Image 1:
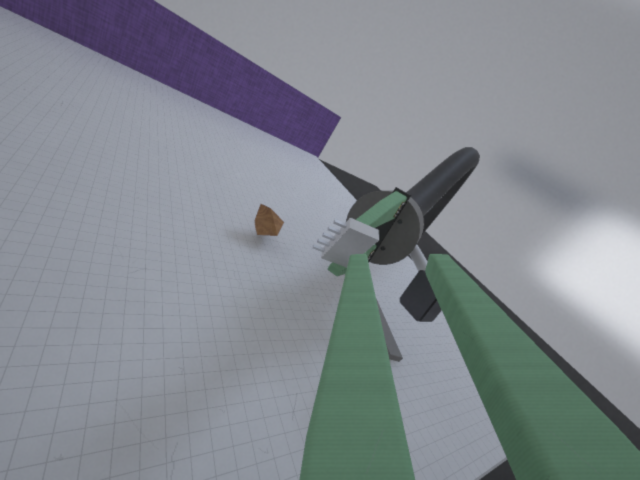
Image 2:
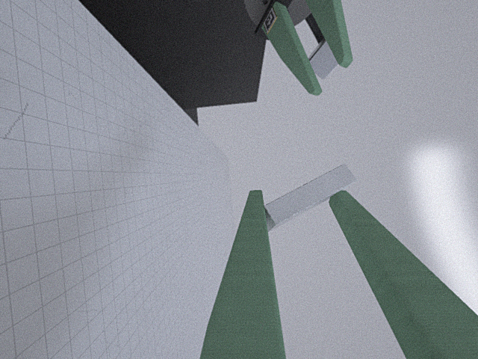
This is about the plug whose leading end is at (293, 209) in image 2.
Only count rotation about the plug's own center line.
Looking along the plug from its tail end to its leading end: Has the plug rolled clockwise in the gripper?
no

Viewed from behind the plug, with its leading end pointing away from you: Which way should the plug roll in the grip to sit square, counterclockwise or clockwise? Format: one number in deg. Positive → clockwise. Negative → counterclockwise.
27.7
